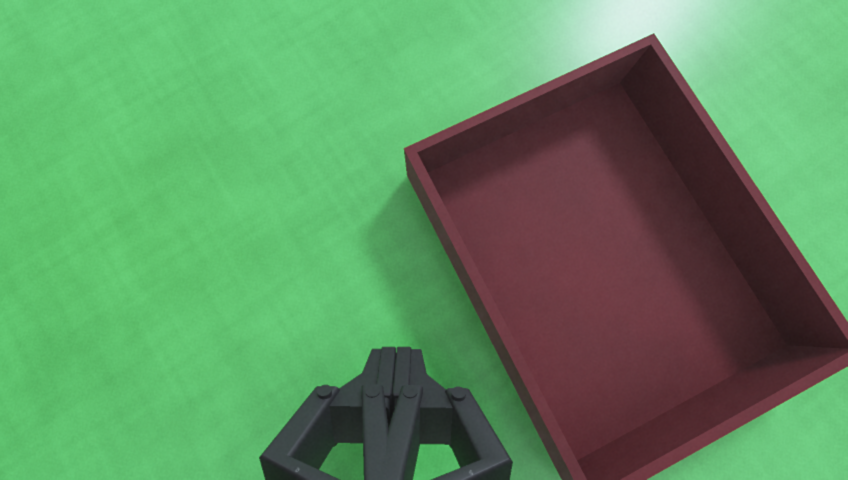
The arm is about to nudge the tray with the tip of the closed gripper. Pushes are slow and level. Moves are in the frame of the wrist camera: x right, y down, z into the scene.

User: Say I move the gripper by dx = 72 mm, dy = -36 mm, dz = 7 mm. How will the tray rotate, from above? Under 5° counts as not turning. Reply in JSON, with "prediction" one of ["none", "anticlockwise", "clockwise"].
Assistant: {"prediction": "none"}

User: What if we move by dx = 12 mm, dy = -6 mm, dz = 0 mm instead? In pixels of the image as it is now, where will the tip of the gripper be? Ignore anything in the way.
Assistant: (430, 350)

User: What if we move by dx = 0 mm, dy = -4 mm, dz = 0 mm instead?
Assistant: (397, 356)

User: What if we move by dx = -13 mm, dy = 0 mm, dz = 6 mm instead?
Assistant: (364, 361)

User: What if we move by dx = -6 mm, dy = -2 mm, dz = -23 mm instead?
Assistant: (374, 382)

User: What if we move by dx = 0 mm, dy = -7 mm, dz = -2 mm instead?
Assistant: (396, 349)

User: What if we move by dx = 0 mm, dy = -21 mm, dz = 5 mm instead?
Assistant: (397, 306)
